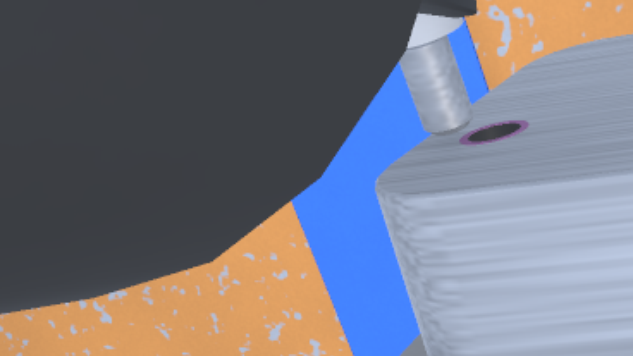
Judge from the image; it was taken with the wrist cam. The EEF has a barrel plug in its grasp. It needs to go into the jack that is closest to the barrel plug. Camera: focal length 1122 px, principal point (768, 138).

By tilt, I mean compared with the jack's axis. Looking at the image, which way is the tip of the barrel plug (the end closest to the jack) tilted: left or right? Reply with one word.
right
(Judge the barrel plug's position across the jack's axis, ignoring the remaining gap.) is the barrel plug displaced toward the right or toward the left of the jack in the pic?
toward the left
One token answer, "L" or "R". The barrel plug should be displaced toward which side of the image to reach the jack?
R
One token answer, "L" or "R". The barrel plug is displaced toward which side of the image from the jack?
L
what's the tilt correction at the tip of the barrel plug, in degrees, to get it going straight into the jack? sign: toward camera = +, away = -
+6°
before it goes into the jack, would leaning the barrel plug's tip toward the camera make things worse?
no
